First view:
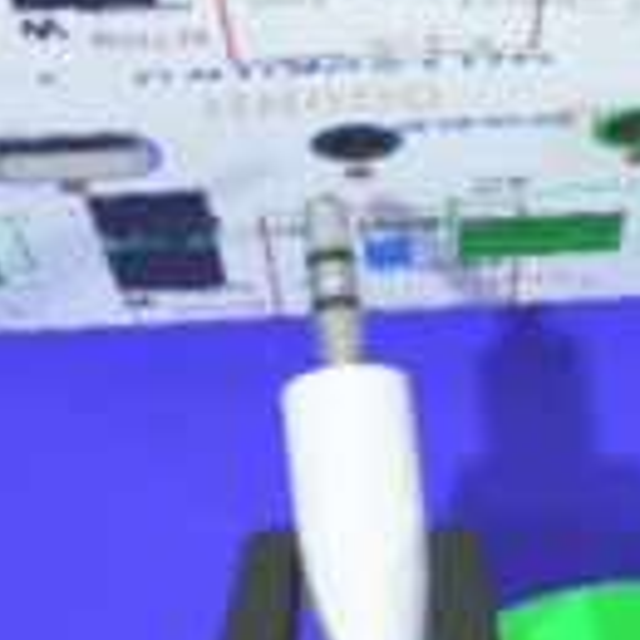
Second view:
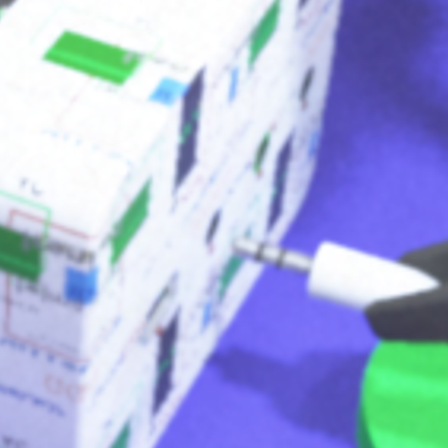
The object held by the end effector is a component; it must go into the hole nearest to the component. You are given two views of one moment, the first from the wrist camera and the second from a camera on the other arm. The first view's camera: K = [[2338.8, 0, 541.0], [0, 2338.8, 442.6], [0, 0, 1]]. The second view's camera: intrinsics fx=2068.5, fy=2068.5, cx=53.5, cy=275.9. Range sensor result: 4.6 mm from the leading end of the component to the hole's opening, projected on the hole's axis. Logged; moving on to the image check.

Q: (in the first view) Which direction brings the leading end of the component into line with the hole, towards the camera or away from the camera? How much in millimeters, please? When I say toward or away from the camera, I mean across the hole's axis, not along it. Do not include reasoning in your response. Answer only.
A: away, 0.3 mm
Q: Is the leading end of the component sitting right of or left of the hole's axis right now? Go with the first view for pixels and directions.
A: left
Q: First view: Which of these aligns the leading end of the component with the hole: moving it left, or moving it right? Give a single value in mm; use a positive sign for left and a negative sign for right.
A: -2.5
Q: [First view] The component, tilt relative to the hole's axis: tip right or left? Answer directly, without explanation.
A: left
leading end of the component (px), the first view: (324, 201)
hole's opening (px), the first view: (355, 142)
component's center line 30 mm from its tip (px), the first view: (371, 610)
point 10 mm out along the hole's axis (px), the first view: (363, 272)
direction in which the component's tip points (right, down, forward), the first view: [-0.13, -0.95, 0.28]
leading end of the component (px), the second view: (233, 244)
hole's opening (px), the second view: (213, 227)
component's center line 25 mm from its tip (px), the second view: (383, 290)
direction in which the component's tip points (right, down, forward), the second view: [-0.92, -0.30, 0.25]
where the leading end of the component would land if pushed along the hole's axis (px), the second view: (207, 235)
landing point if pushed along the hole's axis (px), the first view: (320, 142)
